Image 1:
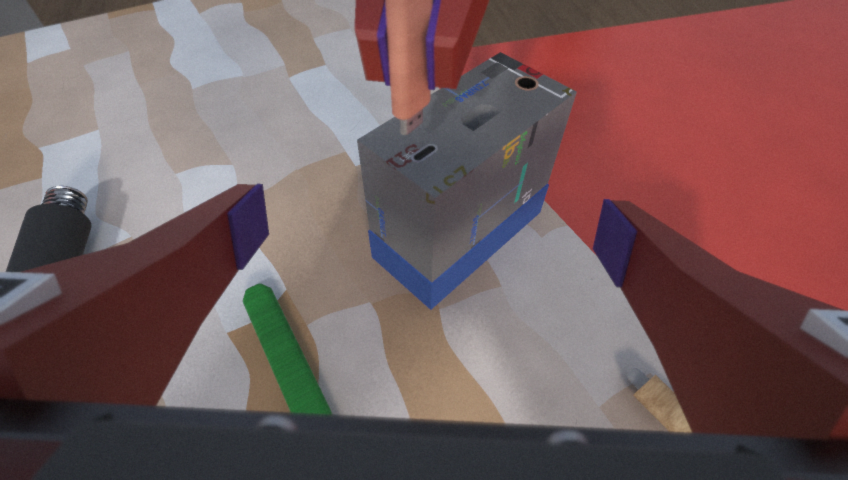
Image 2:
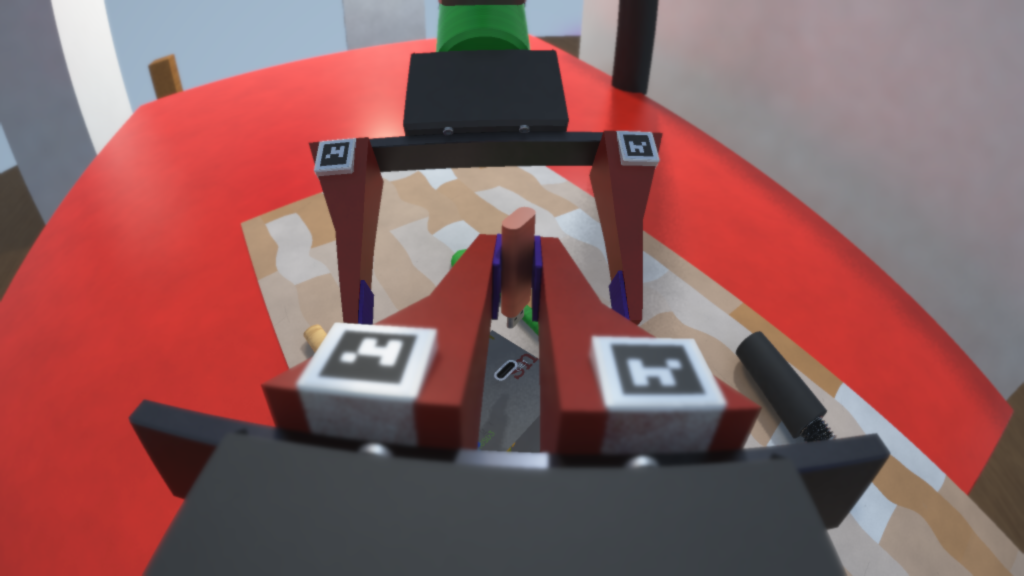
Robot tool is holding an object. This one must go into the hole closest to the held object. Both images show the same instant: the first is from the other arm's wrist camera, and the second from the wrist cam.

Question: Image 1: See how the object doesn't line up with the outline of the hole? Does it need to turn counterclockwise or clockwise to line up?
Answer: clockwise
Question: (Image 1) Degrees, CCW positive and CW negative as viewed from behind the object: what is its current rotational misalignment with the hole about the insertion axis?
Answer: 6°
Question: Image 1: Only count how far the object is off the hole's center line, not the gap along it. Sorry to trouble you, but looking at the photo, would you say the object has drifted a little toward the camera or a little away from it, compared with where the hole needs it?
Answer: toward
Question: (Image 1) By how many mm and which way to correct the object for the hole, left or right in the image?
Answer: 3.7 mm right
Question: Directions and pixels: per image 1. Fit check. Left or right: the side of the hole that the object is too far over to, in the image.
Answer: Left
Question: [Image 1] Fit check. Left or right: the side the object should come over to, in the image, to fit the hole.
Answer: Right
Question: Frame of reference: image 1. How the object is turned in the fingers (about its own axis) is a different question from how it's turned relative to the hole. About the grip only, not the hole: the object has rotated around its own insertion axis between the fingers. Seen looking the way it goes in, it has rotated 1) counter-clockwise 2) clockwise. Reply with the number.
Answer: 2
